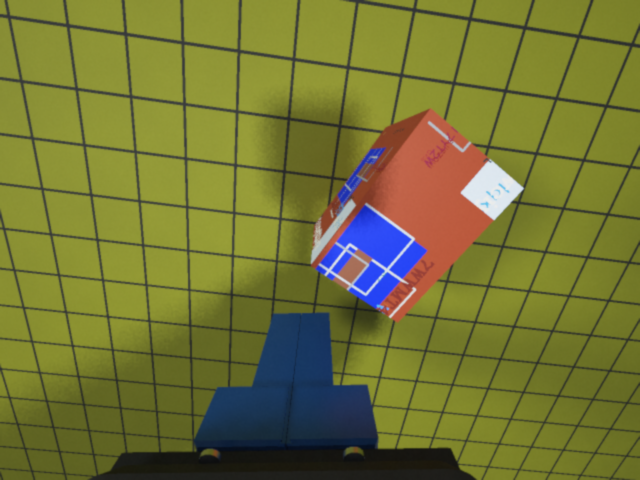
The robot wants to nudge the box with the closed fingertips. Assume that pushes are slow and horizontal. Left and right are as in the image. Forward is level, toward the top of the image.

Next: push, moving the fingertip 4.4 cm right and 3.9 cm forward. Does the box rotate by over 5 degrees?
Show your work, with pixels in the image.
The push goes from (302, 326) to (399, 252).
In the image, it goes mostly right.
The center of mass is at (390, 212).
The push's line passes below the center of mass.
Pushing right, below the center of mass, turns it counterclockwise.
Answer: Yes

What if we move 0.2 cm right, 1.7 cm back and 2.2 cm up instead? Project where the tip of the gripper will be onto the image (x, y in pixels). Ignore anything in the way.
(304, 390)

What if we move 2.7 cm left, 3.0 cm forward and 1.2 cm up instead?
(232, 282)

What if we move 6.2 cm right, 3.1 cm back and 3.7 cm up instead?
(455, 453)

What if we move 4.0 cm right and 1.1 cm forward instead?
(385, 306)

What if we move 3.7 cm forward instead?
(300, 255)
